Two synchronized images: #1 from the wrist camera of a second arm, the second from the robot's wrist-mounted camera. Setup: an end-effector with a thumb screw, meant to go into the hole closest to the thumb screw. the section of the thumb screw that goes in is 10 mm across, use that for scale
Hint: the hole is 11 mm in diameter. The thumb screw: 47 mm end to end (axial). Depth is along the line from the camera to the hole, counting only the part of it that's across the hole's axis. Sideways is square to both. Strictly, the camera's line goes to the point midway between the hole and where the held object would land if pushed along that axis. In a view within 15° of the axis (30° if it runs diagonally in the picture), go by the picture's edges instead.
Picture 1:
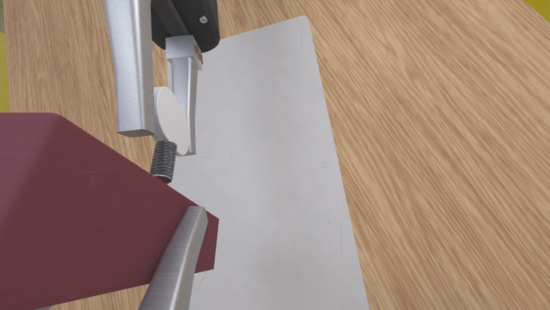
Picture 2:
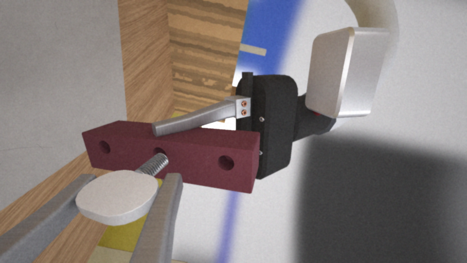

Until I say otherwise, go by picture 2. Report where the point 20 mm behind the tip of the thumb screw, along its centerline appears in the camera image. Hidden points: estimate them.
(139, 178)
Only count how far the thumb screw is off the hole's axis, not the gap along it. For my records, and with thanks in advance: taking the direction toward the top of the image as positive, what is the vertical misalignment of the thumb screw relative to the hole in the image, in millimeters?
-3.6 mm
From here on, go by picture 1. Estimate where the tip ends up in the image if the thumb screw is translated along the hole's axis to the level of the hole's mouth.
(157, 192)
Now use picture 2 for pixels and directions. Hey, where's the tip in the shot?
(162, 158)
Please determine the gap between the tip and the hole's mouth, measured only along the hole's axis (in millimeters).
5.7 mm
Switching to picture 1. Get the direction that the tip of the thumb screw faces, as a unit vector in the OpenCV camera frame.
[0.10, 0.86, -0.50]
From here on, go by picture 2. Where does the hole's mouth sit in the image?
(159, 154)
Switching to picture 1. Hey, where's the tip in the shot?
(160, 180)
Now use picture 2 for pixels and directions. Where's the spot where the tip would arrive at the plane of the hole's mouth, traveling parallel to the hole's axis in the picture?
(167, 155)
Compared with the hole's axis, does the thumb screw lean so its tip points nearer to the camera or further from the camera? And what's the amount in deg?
nearer, 7°
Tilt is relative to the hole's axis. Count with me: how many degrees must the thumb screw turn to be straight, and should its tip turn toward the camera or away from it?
7 degrees, away from the camera.
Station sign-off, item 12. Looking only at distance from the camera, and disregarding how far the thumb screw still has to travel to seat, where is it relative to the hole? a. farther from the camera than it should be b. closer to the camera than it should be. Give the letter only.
b
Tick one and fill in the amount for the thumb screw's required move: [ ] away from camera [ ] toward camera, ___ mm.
Away from camera, 5.3 mm
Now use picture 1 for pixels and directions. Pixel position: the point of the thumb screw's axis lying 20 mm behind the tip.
(167, 143)
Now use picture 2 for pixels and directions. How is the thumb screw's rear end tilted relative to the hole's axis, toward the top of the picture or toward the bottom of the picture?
down
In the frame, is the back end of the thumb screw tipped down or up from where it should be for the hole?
down
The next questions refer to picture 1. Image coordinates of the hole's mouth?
(163, 196)
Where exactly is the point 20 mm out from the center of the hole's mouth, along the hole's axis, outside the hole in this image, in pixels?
(172, 157)
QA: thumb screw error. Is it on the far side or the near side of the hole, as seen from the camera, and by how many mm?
Near side, 5.8 mm
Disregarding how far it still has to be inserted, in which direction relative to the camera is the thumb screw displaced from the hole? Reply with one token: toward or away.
toward
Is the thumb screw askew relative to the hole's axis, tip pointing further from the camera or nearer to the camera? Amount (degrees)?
nearer, 7°
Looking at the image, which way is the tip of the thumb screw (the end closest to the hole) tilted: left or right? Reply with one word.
right
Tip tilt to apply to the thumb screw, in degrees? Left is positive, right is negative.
+3°
